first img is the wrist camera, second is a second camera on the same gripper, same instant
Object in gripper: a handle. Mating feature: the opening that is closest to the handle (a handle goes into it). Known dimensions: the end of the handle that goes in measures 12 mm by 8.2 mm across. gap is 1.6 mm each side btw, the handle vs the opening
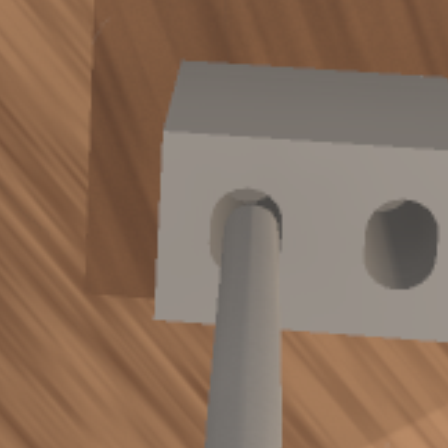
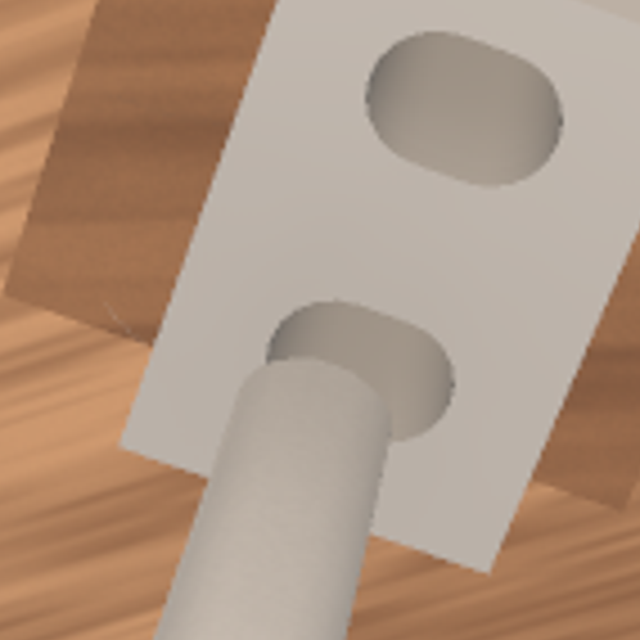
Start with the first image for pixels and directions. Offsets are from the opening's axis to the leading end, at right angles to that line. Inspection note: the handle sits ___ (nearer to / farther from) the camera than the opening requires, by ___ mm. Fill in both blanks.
Nearer to, 2.6 mm

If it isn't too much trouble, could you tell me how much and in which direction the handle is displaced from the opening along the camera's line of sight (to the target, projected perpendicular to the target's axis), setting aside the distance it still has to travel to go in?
2.6 mm toward the camera

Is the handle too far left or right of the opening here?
right
